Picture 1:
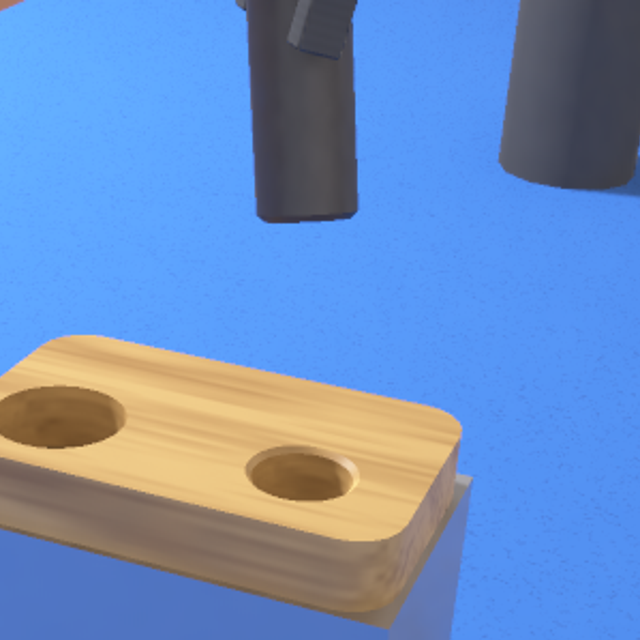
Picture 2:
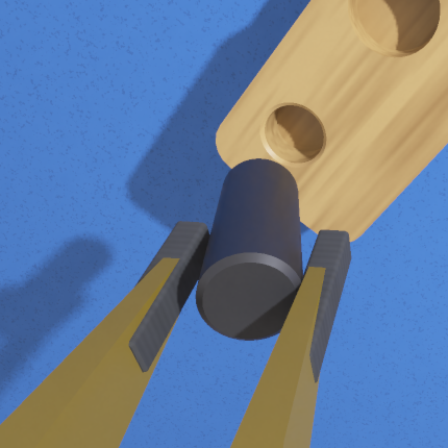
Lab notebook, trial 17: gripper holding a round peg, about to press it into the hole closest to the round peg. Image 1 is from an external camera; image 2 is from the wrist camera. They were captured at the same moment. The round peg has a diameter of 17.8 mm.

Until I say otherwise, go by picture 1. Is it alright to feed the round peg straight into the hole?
No. Swing the round peg's back end 6.4° right and 16.1° toward the camera, pivoting on its leading end. Move the round peg 2 mm right and 5 mm toward the camera. Then slide it straight in.
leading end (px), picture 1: (307, 219)
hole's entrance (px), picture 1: (302, 472)
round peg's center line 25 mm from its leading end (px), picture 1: (301, 69)
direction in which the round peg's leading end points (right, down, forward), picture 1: [0.05, 0.97, 0.25]
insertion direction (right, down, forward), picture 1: [-0.05, 0.86, 0.51]
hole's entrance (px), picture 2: (293, 135)
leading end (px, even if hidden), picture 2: (261, 191)
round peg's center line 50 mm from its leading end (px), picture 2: (251, 299)
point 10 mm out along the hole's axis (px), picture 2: (283, 145)
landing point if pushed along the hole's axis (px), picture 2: (311, 136)
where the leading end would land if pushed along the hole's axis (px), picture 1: (291, 457)
